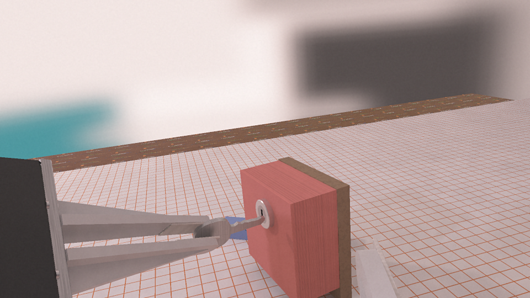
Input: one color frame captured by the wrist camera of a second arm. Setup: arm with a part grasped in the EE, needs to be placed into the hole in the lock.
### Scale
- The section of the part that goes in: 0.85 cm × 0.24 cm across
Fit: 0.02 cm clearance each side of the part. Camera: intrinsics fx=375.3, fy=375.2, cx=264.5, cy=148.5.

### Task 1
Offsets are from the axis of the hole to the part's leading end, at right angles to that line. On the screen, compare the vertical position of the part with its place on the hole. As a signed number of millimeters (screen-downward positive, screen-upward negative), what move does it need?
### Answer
-3 mm
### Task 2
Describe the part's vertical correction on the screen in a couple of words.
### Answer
Move it up
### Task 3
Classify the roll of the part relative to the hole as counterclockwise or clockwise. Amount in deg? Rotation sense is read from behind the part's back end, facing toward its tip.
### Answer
Hard to tell from this view: probably between 24 degrees clockwise and 16 degrees counterclockwise. A closer look or another angle would help.
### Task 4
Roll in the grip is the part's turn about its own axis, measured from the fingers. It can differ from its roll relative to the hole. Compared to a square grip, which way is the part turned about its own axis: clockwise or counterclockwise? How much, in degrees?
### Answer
Can't tell exactly from this view: probably between 1 degree counterclockwise and 41 degrees counterclockwise. I'd look again from closer, or from another side.
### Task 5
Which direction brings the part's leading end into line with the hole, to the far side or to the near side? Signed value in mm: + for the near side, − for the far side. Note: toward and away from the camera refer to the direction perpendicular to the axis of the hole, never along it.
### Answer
-16
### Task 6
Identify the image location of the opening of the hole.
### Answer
[262, 214]
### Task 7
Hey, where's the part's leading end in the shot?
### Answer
[264, 218]
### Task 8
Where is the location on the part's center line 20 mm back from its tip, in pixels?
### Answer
[239, 226]
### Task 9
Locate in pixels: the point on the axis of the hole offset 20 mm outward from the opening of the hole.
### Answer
[238, 221]
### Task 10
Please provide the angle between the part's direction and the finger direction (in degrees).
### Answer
32
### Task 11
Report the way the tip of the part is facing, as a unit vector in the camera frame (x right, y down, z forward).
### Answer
[0.88, -0.21, 0.42]
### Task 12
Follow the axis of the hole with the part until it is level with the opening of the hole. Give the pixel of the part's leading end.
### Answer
[271, 215]
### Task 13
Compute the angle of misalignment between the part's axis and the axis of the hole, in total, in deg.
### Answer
0
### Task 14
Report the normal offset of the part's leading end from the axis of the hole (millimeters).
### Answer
16
